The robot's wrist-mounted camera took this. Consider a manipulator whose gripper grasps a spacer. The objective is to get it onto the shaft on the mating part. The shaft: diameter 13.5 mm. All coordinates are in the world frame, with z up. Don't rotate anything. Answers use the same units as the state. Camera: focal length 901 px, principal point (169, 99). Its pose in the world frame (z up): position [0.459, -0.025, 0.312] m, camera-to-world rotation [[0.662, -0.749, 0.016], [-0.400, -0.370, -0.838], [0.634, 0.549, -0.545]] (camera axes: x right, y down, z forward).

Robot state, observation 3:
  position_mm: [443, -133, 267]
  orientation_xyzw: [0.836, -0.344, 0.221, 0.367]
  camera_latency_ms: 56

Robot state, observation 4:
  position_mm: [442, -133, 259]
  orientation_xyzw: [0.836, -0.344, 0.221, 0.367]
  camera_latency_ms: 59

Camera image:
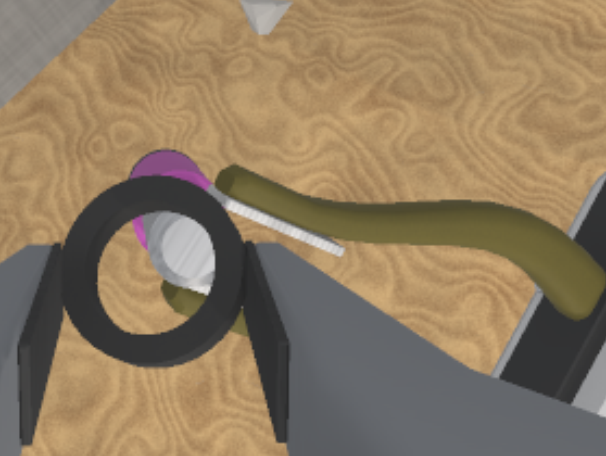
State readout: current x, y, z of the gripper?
[442, -133, 259]

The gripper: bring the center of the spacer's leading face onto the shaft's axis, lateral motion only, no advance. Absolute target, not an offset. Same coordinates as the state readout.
[446, -136, 263]

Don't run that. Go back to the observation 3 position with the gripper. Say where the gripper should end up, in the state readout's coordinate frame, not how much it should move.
[443, -133, 267]
